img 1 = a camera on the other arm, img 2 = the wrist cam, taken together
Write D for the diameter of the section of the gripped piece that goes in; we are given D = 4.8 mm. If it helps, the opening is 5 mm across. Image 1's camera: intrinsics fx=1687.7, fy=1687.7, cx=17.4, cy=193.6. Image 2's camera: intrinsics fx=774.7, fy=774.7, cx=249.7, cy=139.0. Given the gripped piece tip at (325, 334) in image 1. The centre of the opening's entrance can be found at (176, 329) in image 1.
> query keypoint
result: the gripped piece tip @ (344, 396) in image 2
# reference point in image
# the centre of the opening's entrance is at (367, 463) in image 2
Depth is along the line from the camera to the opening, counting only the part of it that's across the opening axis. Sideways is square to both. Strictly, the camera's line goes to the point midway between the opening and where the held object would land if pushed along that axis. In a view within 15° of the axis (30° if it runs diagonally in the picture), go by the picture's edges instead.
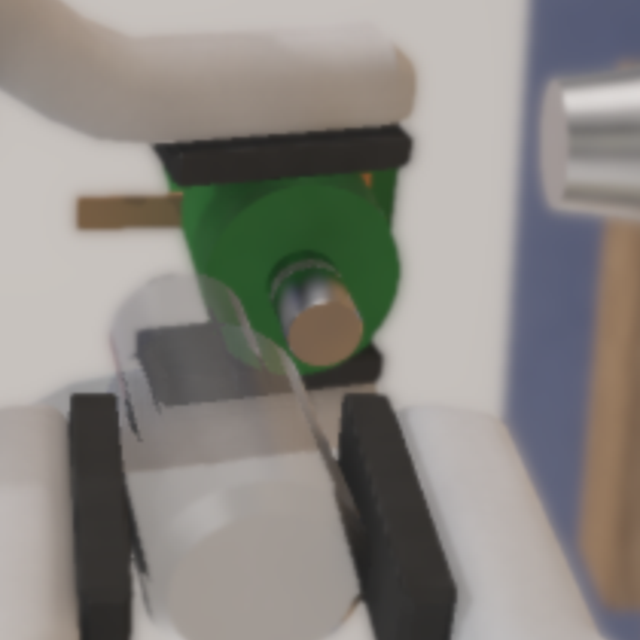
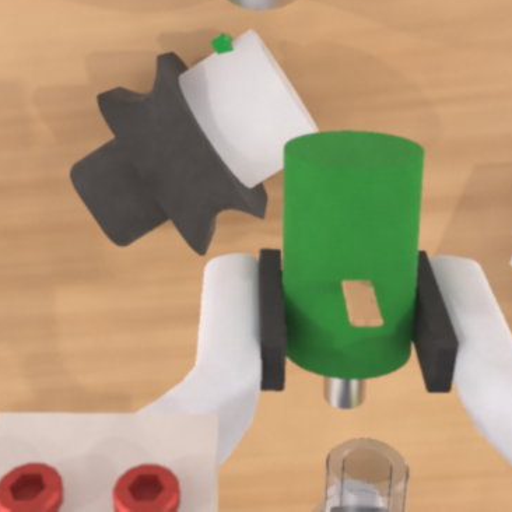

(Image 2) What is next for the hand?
Move the gripped piece 3 mm to the right and 9 mm nearer to the camera. Then guide it straight in.
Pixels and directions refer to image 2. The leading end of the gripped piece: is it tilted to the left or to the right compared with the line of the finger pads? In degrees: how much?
1° right
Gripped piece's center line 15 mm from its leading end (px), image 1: (277, 223)
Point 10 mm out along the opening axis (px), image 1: (150, 249)
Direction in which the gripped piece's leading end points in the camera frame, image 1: [0.06, 0.44, -0.90]
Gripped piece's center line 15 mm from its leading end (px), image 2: (348, 275)
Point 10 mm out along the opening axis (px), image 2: (373, 380)
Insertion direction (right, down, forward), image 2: [-0.01, 0.95, 0.32]
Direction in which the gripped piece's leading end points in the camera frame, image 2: [0.00, 0.96, 0.29]
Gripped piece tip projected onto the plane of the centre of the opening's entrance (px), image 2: (343, 403)
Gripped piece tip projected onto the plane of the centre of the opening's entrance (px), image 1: (328, 342)
